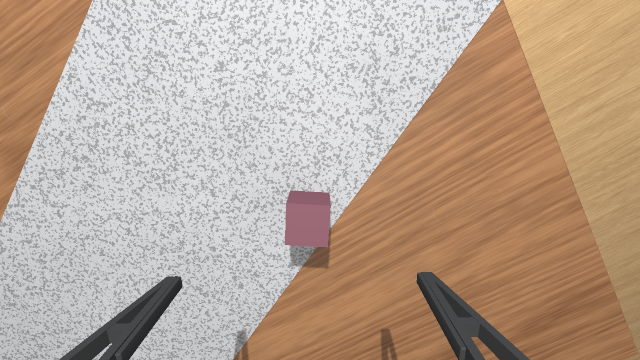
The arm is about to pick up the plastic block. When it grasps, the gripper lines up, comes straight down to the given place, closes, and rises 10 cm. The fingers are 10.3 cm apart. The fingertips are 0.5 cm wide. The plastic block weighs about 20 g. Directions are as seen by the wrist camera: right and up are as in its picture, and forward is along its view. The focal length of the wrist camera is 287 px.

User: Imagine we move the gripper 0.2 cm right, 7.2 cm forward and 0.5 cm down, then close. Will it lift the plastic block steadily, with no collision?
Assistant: No
